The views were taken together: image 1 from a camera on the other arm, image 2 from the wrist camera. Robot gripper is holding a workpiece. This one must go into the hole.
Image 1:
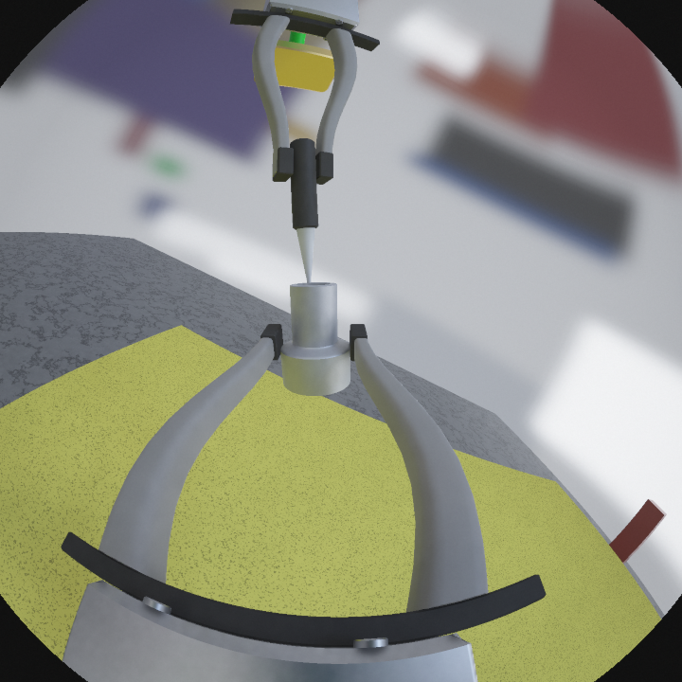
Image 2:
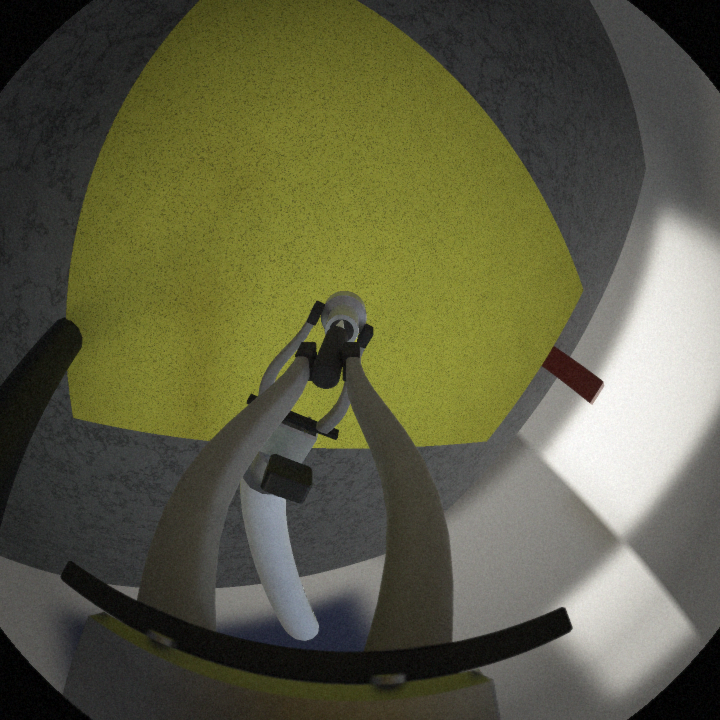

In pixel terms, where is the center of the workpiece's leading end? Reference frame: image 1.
[309, 282]

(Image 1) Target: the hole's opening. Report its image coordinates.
[313, 284]

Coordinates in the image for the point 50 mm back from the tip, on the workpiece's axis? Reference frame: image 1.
[303, 189]

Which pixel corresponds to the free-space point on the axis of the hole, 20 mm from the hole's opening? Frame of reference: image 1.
[312, 244]

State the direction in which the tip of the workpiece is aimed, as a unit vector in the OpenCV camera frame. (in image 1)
[0.04, 0.94, 0.33]

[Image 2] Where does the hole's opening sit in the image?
[341, 331]

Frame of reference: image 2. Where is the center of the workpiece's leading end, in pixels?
[341, 321]

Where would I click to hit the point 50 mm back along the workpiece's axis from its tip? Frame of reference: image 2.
[332, 351]

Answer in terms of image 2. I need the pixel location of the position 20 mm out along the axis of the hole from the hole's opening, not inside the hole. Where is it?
[339, 341]

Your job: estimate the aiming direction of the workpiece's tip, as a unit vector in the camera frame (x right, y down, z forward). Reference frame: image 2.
[0.04, -0.44, 0.90]

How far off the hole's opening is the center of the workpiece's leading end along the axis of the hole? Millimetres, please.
0.2 mm

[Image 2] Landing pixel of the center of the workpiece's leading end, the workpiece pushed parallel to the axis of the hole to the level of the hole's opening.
[341, 321]

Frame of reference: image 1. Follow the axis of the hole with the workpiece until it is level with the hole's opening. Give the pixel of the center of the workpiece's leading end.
[309, 283]

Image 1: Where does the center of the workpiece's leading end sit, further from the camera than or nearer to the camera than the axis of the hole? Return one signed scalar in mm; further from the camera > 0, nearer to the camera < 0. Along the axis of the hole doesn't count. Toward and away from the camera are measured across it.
+6.9

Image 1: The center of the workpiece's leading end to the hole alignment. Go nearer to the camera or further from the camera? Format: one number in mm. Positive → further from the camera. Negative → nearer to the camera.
-6.9

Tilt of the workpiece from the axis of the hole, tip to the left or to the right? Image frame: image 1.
Right

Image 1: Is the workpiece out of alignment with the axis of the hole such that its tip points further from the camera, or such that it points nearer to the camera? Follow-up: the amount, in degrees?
Further, 2 deg

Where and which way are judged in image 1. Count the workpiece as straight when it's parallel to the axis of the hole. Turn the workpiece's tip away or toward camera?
toward
